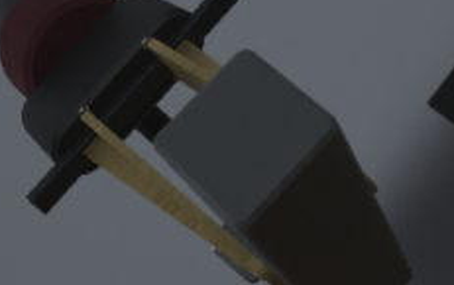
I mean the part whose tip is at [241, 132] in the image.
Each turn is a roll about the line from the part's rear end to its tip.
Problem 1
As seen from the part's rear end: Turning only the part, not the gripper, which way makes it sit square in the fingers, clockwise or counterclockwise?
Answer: Clockwise
